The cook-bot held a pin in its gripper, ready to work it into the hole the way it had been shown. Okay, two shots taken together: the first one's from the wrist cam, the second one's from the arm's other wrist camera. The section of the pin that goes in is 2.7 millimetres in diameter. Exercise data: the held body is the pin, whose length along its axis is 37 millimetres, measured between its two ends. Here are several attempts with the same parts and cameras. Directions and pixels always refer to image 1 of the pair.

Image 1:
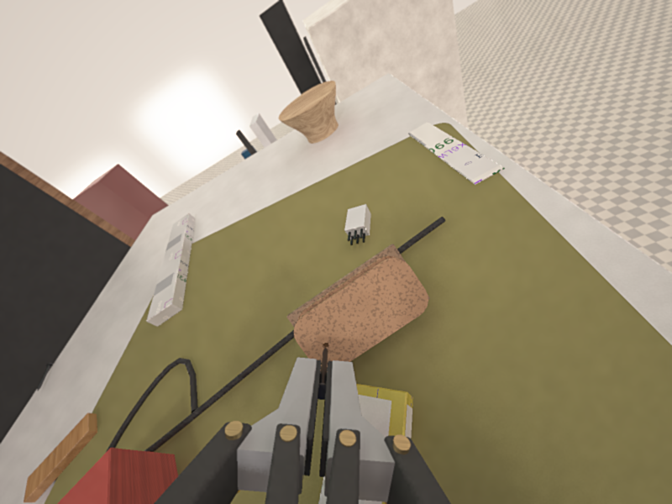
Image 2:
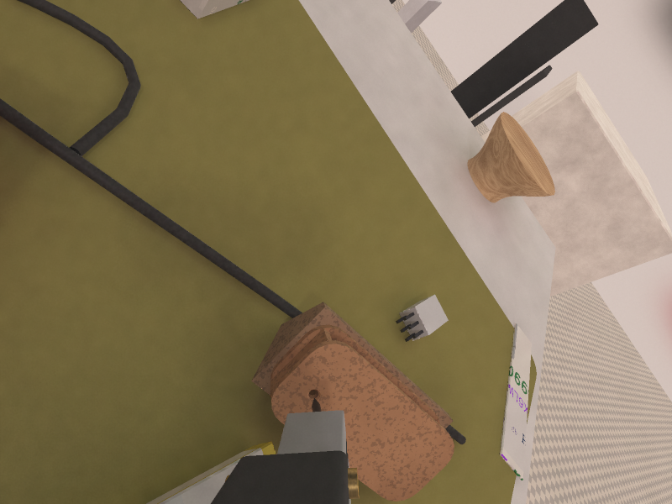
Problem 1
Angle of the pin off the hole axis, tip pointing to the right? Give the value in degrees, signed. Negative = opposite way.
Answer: 0
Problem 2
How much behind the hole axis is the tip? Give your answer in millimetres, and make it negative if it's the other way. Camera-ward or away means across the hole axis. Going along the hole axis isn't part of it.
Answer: 0.0
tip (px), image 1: (325, 347)
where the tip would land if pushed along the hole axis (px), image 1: (325, 346)

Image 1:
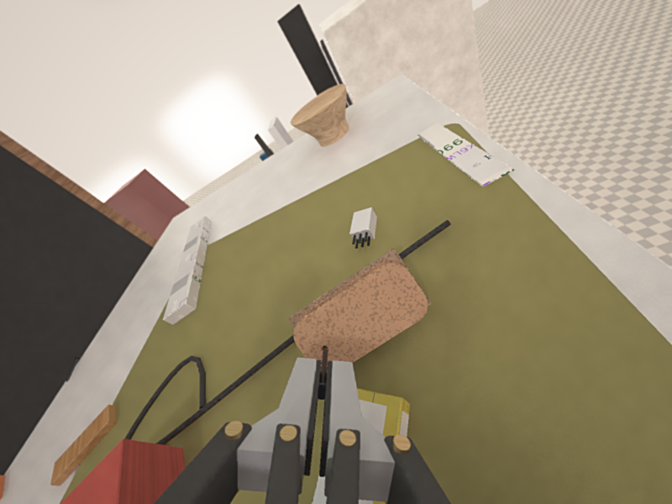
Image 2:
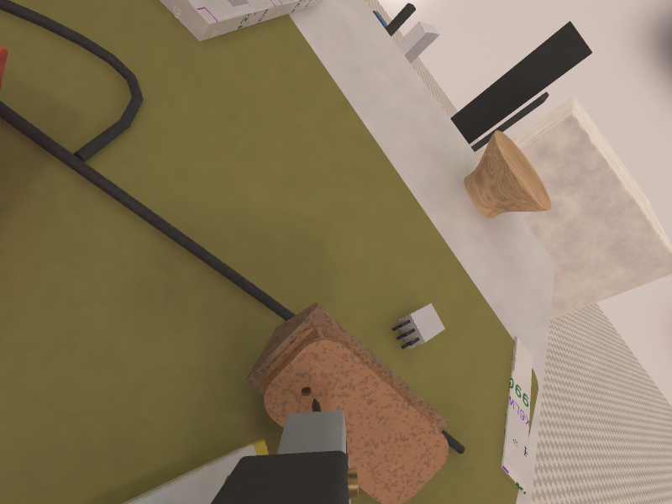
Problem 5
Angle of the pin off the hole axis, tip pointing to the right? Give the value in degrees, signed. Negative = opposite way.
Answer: -4
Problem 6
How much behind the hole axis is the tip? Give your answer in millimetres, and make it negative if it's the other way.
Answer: -2.4
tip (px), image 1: (325, 347)
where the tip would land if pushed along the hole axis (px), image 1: (326, 344)

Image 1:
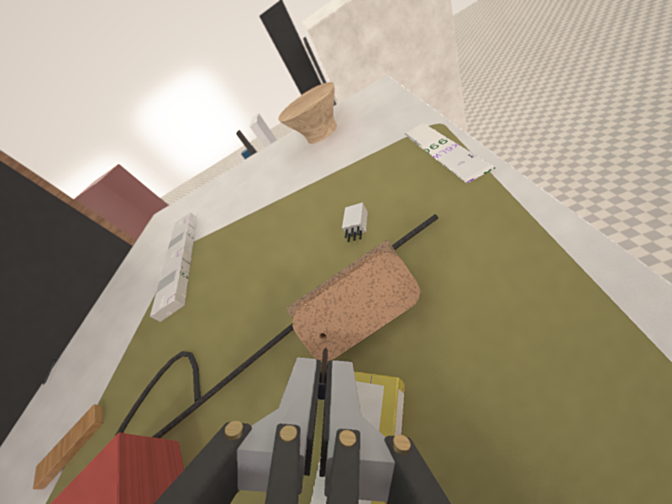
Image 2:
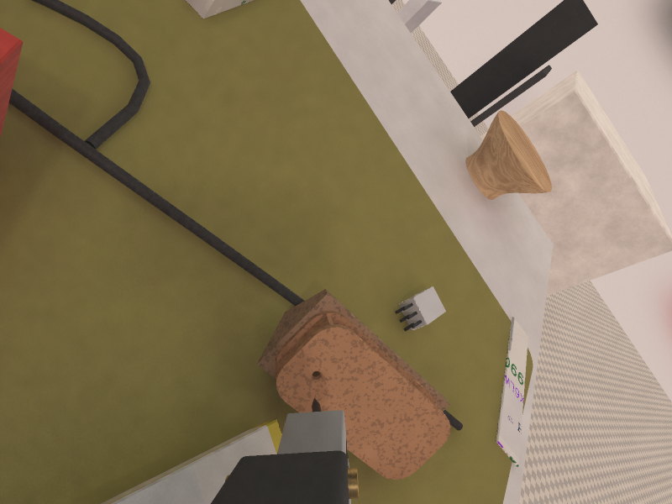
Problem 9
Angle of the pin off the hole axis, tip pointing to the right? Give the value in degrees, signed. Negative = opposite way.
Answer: 0
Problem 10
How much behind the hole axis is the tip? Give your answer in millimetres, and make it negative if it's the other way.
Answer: 2.0
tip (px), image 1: (325, 347)
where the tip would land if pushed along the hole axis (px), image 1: (326, 340)
